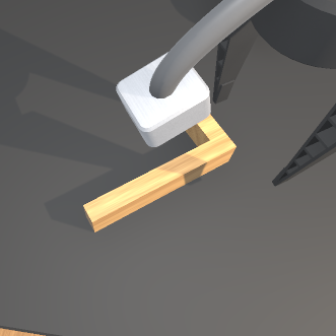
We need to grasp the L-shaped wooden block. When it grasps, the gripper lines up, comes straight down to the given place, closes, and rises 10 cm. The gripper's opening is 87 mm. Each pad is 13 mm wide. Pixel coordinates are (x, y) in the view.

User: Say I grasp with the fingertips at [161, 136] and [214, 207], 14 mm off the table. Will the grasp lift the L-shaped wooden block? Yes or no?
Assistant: Yes
